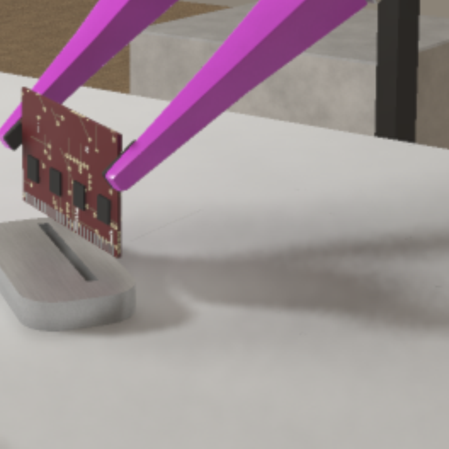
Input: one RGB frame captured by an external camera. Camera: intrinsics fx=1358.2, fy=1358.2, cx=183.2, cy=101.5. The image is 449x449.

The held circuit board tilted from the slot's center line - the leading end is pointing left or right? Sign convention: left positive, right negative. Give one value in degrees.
1
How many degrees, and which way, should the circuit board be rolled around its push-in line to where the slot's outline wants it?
16° clockwise.
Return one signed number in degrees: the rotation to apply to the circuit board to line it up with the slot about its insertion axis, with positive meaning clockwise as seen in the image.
16
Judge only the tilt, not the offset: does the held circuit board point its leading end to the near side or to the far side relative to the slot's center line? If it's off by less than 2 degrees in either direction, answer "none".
Far side
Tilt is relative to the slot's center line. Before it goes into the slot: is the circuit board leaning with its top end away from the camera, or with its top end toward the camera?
toward
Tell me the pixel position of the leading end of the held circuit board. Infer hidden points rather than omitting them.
[69, 228]
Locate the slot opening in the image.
[66, 250]
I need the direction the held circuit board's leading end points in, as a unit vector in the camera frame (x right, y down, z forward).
[-0.02, 0.95, 0.31]
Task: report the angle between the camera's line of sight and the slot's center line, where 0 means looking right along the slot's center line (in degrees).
71 degrees
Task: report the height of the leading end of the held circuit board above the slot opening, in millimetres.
5.8 mm
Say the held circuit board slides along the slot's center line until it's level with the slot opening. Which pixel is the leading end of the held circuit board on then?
[70, 245]
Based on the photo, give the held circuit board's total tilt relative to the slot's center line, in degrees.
5 degrees
